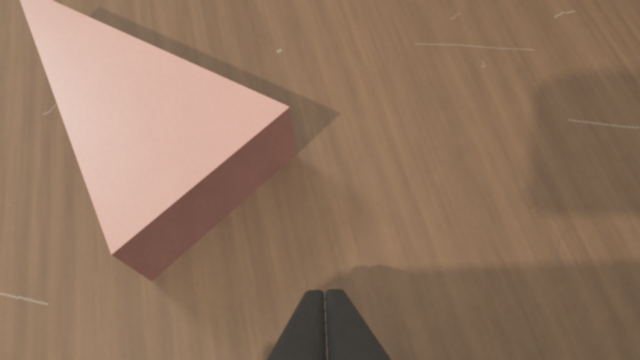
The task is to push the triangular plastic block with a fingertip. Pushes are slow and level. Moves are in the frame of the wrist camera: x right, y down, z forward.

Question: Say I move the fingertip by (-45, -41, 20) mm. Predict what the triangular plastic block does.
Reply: It slides along with almost no turn.

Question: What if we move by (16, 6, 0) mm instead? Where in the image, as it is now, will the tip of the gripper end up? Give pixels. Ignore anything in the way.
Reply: (390, 324)
